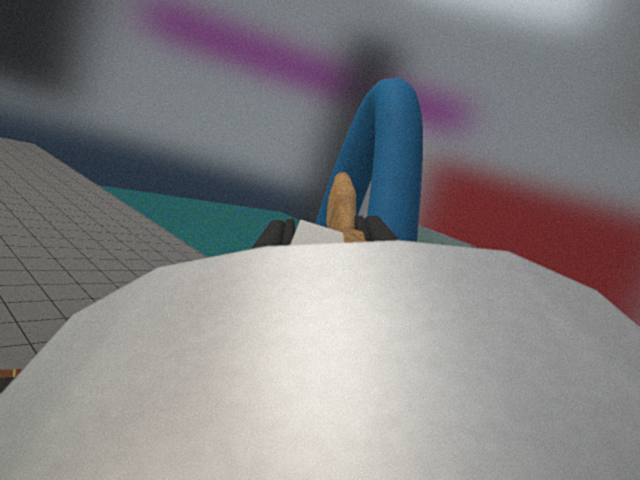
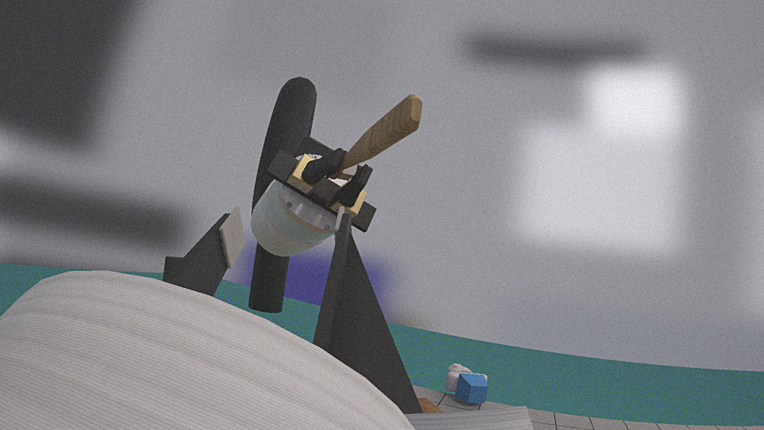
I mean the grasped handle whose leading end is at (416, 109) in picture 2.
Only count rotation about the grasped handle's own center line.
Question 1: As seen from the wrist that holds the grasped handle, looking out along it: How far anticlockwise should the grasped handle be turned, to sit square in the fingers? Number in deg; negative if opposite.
20

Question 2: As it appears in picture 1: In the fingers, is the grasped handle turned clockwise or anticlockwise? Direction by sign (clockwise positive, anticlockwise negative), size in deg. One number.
20
